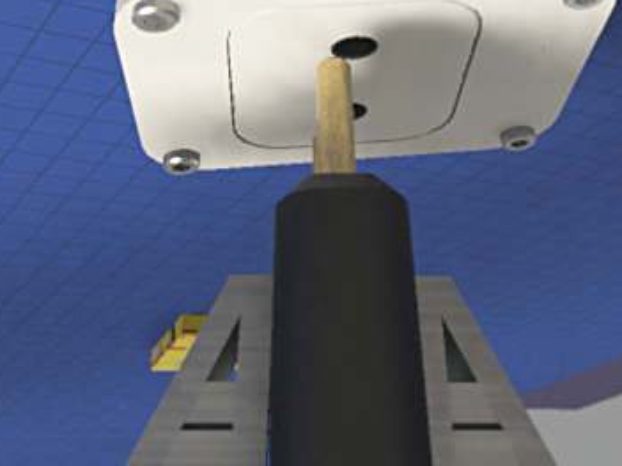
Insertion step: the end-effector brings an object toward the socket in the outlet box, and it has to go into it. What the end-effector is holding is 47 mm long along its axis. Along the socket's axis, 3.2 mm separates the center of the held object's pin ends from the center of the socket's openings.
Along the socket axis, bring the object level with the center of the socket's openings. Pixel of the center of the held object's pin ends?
x=328, y=79
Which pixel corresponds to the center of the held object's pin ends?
x=330, y=101
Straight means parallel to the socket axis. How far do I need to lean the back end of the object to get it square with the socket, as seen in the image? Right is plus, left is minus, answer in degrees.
2.9°
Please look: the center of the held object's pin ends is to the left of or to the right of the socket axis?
left
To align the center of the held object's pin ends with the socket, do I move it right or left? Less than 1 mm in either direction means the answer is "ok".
right
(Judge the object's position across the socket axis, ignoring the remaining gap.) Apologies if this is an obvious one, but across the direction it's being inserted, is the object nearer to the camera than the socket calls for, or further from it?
nearer
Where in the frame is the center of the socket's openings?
x=350, y=81
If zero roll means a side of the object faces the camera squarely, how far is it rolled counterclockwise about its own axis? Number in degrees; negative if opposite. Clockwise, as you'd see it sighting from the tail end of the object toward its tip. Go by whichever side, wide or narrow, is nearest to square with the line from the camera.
-3.3
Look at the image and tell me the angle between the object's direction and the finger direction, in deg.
2.2 degrees
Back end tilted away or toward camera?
toward
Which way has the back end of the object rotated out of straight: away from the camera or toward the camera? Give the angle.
Toward the camera, 4.0°
